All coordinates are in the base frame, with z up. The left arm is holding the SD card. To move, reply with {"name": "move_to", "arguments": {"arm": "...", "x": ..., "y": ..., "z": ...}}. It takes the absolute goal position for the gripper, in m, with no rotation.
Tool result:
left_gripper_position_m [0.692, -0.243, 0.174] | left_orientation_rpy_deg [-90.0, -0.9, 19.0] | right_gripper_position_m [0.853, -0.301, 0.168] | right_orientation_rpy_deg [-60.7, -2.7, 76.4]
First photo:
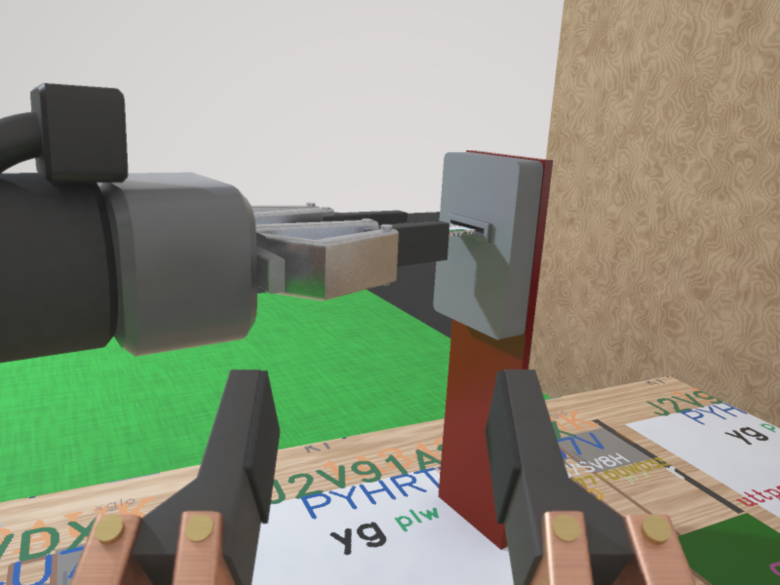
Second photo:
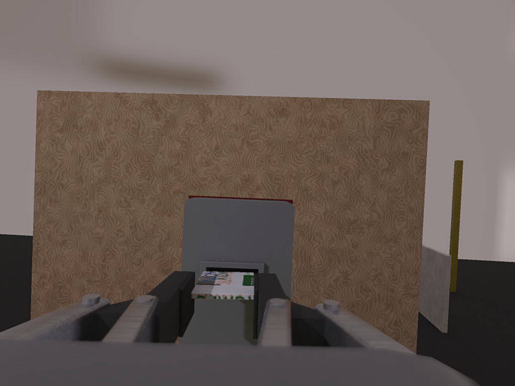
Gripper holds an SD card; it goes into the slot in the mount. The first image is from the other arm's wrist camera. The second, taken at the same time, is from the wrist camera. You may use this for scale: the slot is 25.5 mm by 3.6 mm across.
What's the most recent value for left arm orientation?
[-90.0, -0.9, 19.0]
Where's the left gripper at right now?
[0.692, -0.243, 0.174]
